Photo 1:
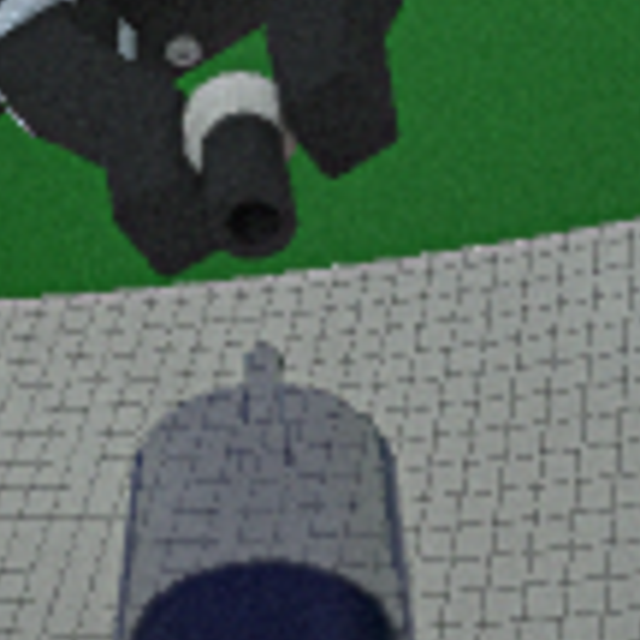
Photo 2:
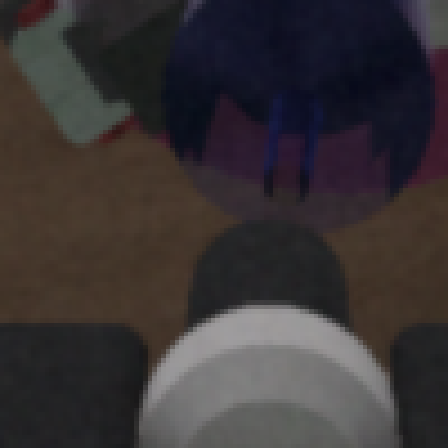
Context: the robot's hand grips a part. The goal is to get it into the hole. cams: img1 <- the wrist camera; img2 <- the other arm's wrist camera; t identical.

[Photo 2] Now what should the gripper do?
Tilt the part's rear end 3° to the left and 3° away from the viewer, pivoting on its tip. Shift the part 1.1 mm to the left. Then guide it straight in.
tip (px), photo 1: (263, 358)
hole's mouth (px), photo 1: (253, 223)
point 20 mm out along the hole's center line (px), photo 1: (270, 336)
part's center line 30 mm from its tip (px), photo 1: (264, 584)
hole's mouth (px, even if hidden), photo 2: (268, 297)
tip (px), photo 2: (286, 184)
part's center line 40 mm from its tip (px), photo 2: (309, 23)
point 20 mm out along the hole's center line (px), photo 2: (268, 188)
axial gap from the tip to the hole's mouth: 22.1 mm
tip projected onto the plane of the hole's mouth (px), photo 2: (289, 304)
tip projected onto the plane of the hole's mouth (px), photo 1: (246, 231)
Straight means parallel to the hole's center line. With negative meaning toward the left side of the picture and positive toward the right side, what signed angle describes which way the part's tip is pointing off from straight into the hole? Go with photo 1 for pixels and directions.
+4°
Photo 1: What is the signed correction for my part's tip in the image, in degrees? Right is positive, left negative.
-4°
